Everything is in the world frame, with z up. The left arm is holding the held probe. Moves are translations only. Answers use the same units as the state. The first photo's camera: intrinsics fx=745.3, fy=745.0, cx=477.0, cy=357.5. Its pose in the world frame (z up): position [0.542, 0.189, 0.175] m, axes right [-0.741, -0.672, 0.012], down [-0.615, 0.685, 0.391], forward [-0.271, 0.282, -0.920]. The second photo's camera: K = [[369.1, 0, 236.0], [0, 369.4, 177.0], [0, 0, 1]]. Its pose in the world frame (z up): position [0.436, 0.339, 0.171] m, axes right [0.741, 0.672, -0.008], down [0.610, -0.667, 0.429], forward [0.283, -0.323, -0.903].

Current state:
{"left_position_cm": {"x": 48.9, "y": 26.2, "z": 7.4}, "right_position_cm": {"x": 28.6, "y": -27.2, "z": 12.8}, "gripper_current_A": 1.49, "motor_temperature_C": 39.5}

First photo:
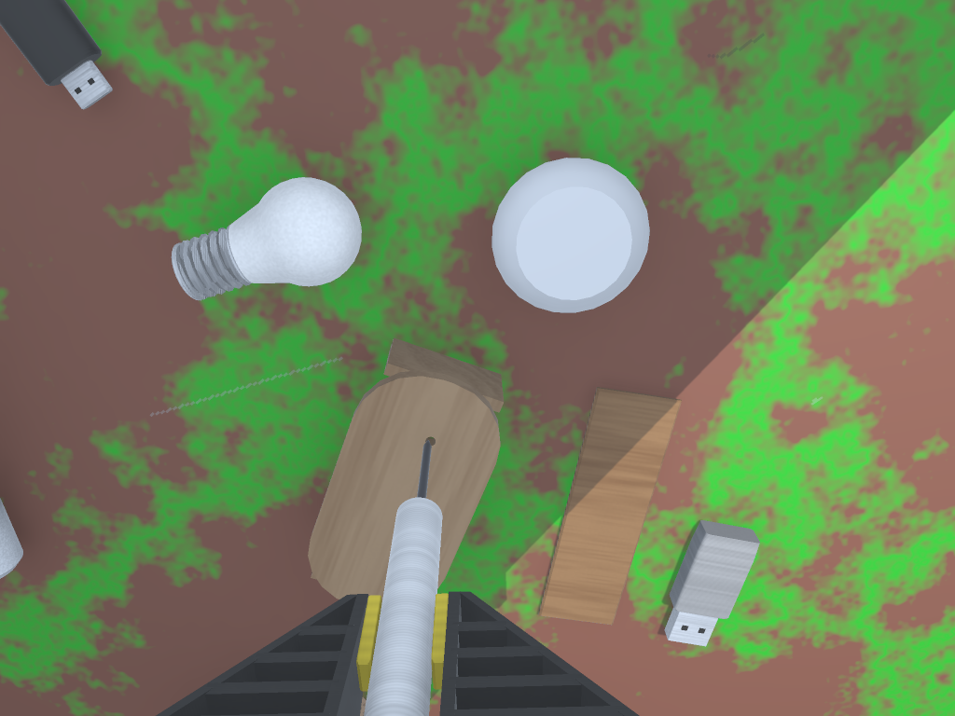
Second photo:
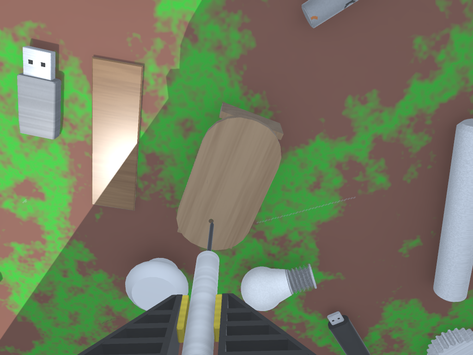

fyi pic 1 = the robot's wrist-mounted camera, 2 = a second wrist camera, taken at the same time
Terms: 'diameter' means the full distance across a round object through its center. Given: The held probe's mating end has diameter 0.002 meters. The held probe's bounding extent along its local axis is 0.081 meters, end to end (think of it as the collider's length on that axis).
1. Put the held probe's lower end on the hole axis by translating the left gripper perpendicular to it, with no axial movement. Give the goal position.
{"x": 48.8, "y": 26.2, "z": 7.4}
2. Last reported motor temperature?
39.5 C
